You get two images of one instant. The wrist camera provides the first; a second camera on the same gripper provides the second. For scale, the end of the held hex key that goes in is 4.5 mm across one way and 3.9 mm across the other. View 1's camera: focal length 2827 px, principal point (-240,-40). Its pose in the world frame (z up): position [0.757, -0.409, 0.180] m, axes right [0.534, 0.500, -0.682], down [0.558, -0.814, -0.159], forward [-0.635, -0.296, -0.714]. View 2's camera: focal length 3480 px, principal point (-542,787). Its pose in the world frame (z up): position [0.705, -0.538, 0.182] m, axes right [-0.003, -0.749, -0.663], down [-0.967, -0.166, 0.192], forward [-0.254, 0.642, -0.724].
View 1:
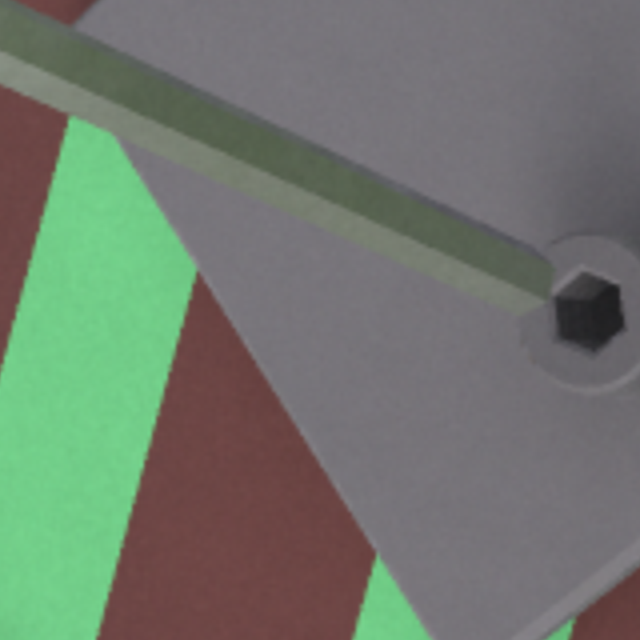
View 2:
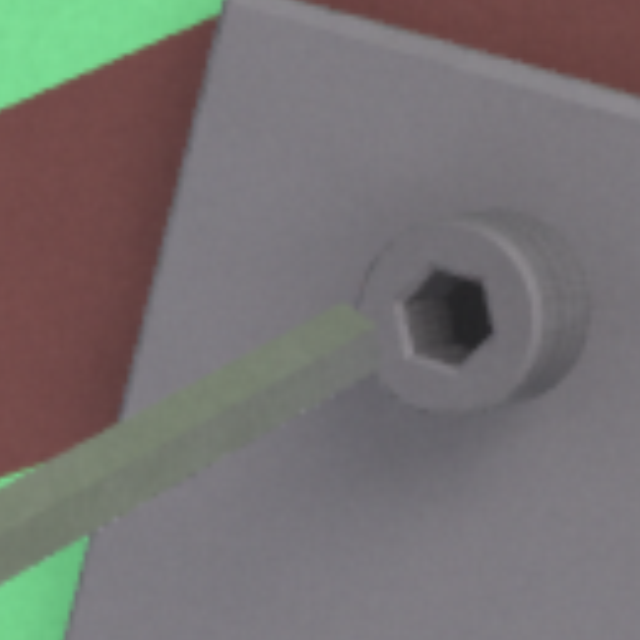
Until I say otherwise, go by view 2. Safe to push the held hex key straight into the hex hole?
Not yet. Tilt the held hex key's tail end 11 deg up in the image and 8 deg towards the camera, pivoting on its tip. Twist it 15 deg counterclockwise, as seen from its tail end. Move the held hex key 1.2 mm towards the camera. Then push it straight in.
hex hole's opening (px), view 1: (586,310)
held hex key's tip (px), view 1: (528,282)
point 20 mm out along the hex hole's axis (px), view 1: (427,287)
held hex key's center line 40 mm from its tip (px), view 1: (101,85)
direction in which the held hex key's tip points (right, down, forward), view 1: [0.74, 0.34, 0.58]
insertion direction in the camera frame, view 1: [0.68, 0.16, 0.71]
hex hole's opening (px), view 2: (444,319)
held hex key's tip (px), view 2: (349,342)
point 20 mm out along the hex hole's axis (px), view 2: (256,358)
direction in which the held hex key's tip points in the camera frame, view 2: [0.70, -0.38, 0.60]
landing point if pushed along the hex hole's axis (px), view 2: (423,327)
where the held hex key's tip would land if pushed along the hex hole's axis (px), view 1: (590,292)
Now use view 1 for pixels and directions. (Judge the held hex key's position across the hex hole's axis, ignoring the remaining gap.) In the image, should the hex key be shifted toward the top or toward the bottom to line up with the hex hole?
Toward the bottom
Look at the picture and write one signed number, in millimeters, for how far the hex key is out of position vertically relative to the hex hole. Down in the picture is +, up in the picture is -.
-1.2 mm
